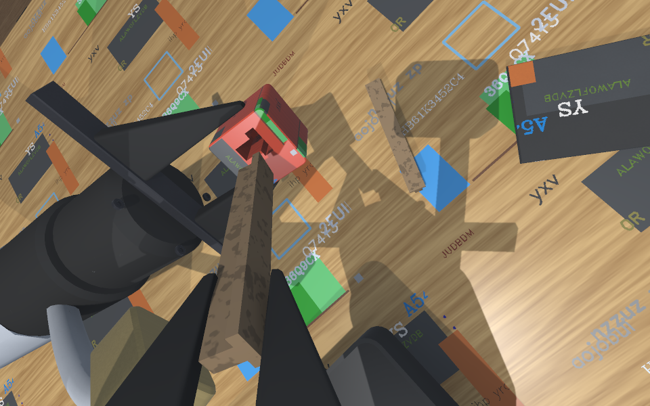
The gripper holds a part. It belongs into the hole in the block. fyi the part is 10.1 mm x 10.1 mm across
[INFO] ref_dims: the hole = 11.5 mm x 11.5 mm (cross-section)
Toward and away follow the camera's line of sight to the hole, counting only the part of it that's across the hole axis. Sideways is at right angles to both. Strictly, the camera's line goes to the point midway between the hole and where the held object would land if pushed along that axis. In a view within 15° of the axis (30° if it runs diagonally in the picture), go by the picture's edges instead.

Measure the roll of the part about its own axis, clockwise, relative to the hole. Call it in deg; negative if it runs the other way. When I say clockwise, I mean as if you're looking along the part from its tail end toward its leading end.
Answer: +11

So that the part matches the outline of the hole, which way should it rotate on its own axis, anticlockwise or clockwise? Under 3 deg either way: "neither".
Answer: anticlockwise

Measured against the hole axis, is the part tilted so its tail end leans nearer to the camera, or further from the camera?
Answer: nearer

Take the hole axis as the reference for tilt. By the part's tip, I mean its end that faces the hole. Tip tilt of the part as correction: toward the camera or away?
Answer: As correction, the tip should be tilted 6° toward the camera.

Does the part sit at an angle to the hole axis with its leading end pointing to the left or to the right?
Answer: left

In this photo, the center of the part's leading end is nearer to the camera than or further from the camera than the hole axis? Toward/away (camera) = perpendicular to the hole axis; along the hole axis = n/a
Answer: further

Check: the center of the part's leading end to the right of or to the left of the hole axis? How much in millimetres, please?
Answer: right, 3.0 mm
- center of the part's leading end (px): (254, 169)
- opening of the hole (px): (252, 147)
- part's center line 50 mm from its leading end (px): (242, 261)
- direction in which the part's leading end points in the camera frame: [-0.10, -0.54, 0.84]
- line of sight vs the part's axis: 27 deg
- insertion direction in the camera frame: [0.00, -0.60, 0.80]
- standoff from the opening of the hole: 10.1 mm
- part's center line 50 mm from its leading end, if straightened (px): (225, 273)
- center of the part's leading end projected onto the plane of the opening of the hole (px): (258, 155)
